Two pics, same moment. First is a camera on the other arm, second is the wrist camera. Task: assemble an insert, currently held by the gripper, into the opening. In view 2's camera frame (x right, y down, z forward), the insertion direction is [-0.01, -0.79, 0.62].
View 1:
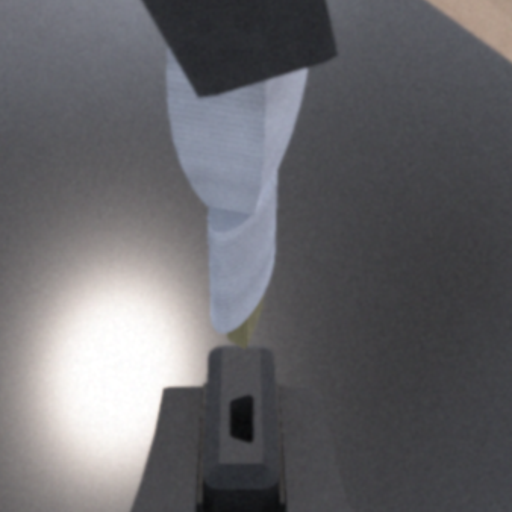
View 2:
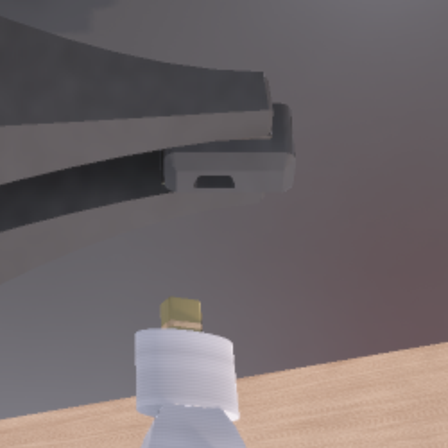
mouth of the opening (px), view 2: (214, 182)
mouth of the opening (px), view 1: (241, 418)

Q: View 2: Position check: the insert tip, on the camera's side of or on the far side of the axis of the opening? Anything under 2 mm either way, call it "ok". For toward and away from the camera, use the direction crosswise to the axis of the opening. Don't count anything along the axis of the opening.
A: ok
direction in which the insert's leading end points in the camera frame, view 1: [0.00, 0.84, 0.55]
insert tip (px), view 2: (182, 302)
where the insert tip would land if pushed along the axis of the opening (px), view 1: (243, 454)
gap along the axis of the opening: 27.8 mm
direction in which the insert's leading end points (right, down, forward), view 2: [-0.06, -0.78, 0.62]

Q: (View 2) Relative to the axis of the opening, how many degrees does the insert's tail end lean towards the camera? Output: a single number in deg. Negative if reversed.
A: 0
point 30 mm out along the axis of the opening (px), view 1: (241, 277)
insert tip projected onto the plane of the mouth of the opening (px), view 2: (183, 183)

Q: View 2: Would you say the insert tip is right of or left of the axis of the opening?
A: left
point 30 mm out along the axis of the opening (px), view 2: (217, 312)
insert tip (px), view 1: (244, 325)

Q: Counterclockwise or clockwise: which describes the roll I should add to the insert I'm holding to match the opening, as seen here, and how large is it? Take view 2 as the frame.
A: Counterclockwise, 18°.

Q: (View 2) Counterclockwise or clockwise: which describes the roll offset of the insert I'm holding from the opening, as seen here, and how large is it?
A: Clockwise, 18°.

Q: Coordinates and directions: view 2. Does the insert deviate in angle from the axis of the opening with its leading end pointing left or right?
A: left

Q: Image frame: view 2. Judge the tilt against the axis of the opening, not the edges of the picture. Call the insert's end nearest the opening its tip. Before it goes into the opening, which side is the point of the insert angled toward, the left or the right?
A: It's angled toward the left.

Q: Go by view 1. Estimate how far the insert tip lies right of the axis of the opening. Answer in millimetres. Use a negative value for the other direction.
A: 0.3
